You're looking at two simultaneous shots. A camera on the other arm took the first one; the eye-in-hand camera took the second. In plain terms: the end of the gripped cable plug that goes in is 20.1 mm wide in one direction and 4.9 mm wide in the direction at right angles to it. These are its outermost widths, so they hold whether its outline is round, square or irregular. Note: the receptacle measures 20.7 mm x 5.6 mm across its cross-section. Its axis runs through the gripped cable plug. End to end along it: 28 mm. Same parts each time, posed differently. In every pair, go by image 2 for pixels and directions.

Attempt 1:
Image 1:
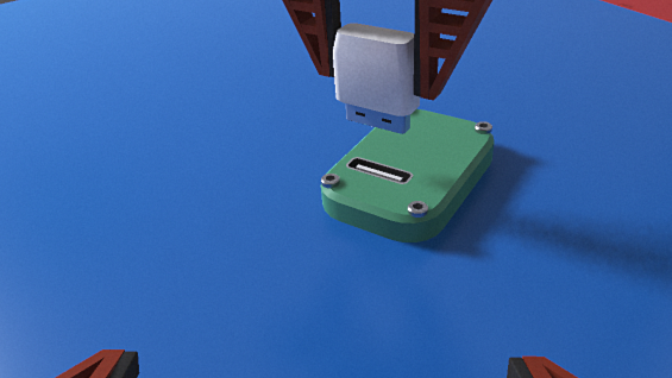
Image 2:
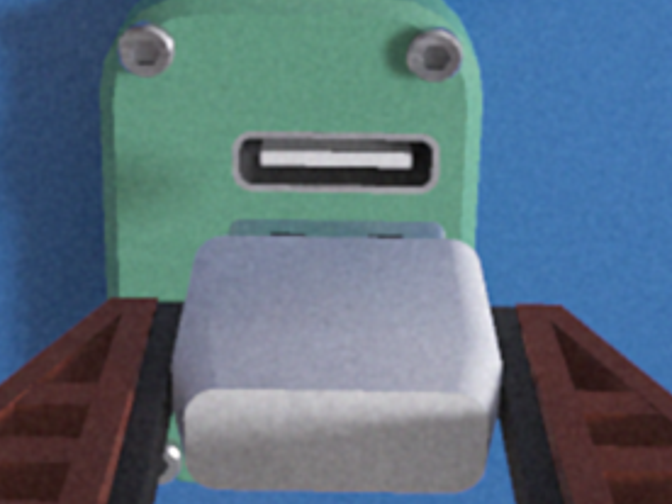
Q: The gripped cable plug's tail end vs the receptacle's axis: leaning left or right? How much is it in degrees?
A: 0 degrees
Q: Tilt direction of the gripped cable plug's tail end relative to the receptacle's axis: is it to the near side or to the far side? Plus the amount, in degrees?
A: 0 degrees
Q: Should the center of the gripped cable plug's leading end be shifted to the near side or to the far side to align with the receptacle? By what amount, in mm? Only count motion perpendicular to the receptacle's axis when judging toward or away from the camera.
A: 0 mm
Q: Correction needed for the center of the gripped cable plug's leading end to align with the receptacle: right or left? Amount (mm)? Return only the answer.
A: 0 mm
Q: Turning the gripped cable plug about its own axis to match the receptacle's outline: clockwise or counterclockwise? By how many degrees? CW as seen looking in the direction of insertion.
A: 0 degrees
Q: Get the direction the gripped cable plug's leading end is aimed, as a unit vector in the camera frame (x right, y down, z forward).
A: [0.00, -0.27, 0.96]

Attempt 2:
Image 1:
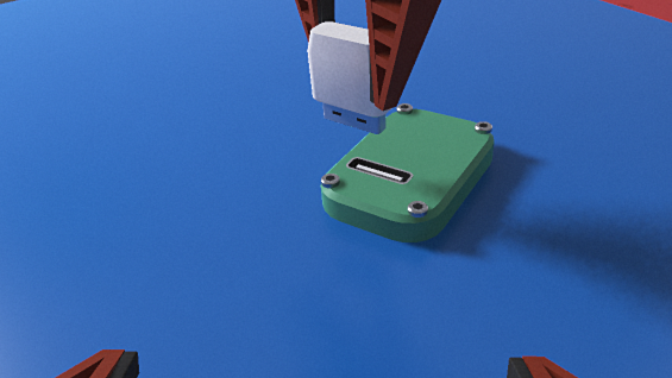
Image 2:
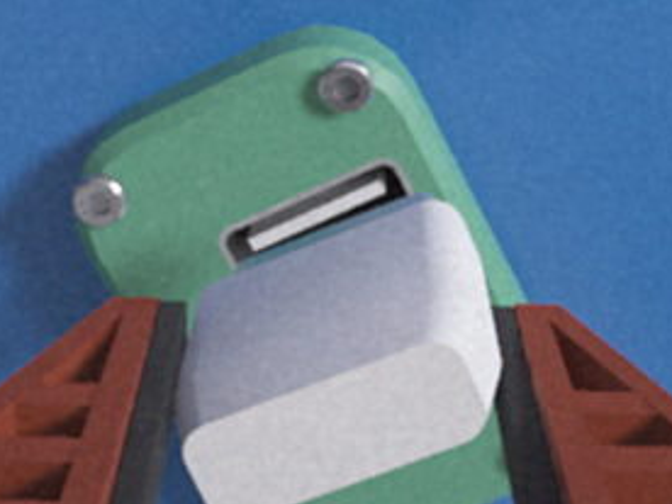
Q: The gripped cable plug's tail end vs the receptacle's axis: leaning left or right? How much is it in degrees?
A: Left, 1 degree
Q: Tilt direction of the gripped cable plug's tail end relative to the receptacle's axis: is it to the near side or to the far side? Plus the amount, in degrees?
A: Near side, 1 degree
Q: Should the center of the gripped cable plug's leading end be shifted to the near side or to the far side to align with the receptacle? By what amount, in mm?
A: Far side, 7 mm
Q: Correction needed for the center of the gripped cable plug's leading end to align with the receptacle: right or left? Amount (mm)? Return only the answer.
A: Left, 2 mm
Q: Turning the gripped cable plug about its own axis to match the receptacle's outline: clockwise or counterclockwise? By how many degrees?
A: Counterclockwise, 3 degrees
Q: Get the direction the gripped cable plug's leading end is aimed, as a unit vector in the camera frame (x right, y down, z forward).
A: [0.02, -0.23, 0.97]

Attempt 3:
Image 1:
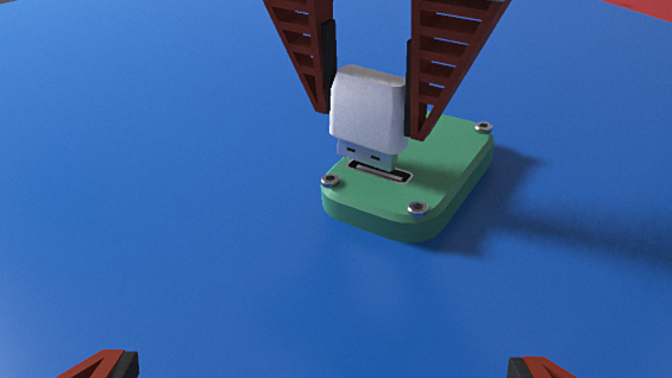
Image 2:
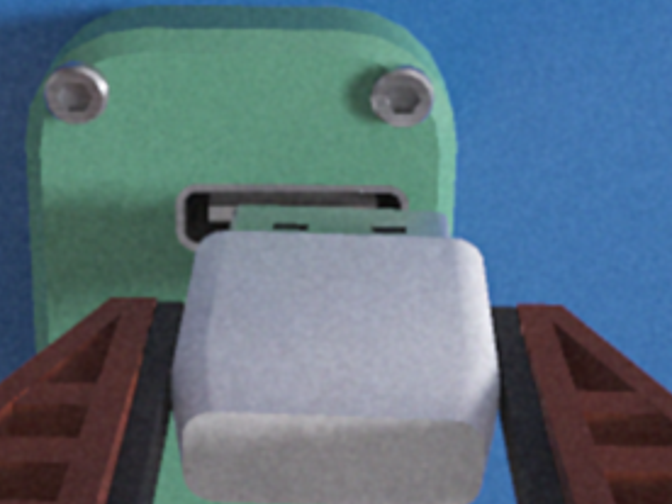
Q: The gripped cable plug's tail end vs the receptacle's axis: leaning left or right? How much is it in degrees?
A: Left, 2 degrees
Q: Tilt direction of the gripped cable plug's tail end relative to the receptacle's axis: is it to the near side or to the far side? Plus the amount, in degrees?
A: Far side, 8 degrees
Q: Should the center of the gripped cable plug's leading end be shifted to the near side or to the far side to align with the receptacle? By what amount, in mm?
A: 0 mm
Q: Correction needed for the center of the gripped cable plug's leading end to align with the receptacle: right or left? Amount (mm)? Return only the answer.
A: Left, 4 mm
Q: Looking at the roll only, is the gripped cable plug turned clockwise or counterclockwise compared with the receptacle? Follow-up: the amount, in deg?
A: 0 degrees
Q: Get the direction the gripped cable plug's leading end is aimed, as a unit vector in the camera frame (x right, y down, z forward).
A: [0.02, -0.38, 0.92]

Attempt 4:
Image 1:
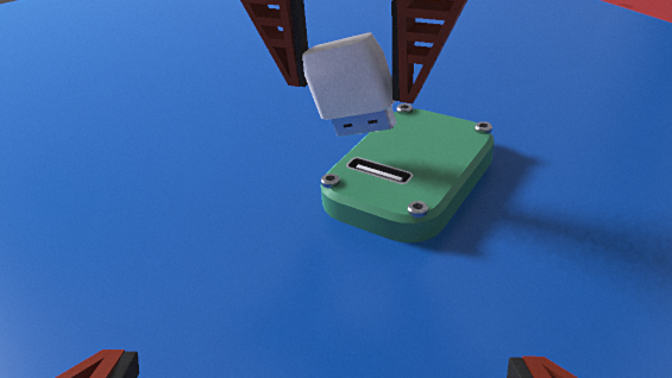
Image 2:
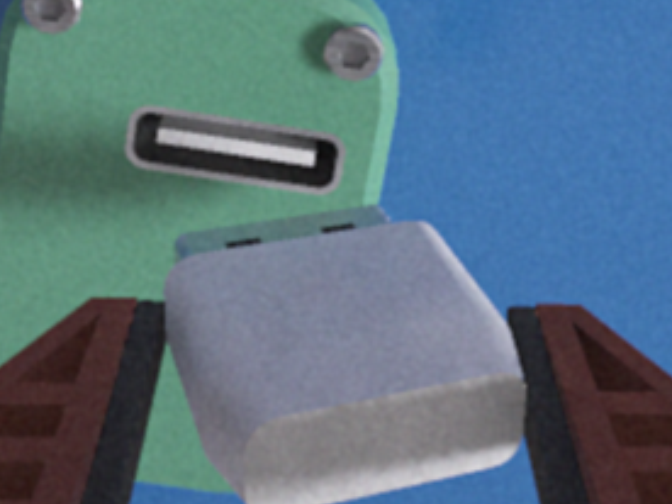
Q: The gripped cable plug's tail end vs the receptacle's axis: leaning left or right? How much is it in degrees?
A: Right, 19 degrees
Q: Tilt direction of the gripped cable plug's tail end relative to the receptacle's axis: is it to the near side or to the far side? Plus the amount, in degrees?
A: 0 degrees
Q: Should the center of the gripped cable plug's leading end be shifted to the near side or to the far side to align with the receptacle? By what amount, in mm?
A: Near side, 3 mm
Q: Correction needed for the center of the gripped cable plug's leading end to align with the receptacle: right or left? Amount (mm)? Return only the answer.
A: Left, 5 mm
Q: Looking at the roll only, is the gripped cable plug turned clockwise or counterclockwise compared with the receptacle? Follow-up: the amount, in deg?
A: Counterclockwise, 8 degrees
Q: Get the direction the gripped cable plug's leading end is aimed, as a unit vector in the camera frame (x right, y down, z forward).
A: [-0.32, -0.30, 0.90]

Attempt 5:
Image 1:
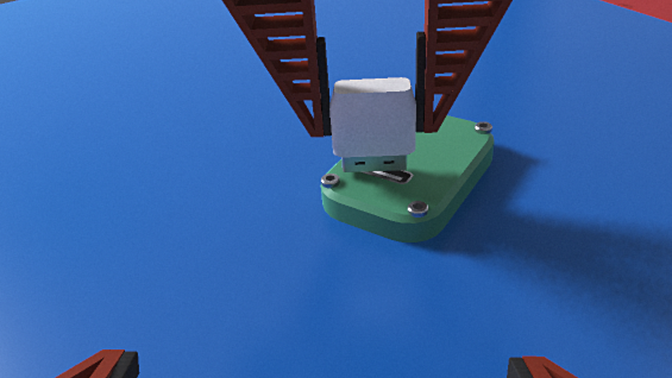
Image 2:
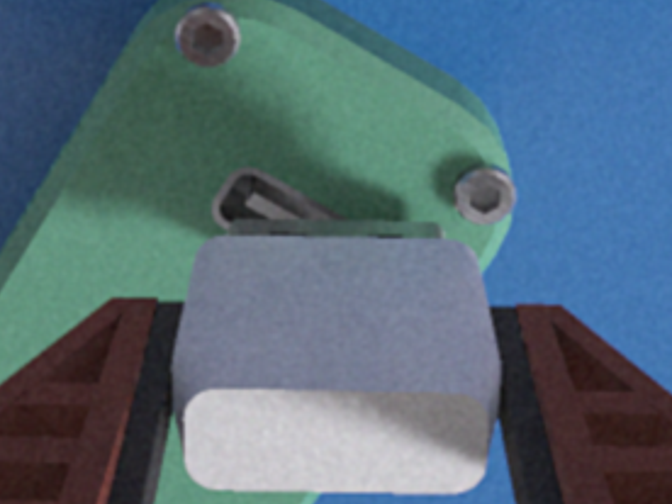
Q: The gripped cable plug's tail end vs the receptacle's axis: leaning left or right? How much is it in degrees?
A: 0 degrees
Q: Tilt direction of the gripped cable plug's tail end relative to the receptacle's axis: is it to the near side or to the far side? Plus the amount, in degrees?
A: 0 degrees
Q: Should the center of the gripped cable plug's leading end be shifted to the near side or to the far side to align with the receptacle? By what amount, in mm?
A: Far side, 1 mm
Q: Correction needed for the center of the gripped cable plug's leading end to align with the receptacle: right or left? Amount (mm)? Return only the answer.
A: Left, 1 mm
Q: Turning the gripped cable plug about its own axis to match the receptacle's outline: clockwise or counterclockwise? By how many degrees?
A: Clockwise, 31 degrees
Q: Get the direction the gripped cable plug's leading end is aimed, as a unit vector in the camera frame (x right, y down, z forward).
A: [0.00, -0.27, 0.96]

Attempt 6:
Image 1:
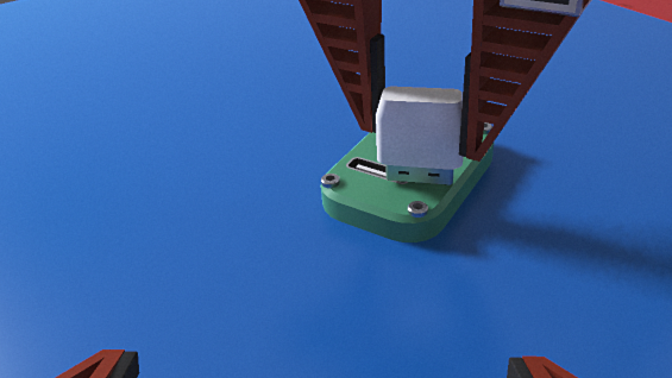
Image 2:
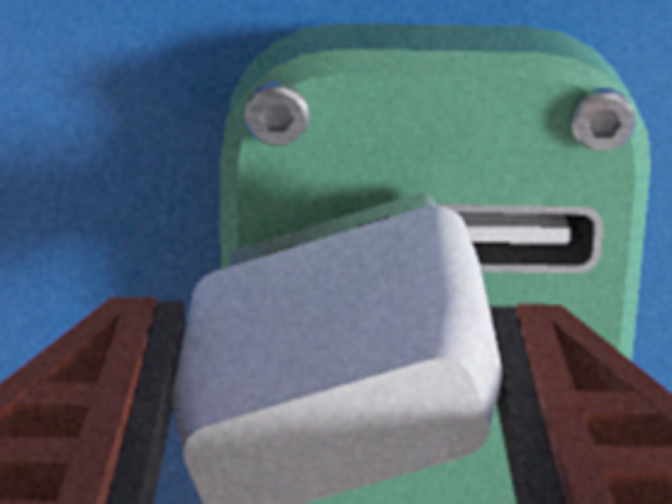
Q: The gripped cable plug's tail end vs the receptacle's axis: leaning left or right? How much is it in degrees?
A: 0 degrees
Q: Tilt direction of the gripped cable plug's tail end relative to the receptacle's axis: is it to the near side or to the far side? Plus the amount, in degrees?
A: 0 degrees
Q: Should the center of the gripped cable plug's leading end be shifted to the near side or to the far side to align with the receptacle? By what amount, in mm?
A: Far side, 2 mm
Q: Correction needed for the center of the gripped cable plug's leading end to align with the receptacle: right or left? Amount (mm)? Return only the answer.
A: Right, 14 mm
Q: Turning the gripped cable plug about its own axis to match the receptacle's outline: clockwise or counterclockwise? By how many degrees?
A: Clockwise, 20 degrees
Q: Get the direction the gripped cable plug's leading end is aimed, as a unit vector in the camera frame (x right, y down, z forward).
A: [0.00, -0.27, 0.96]
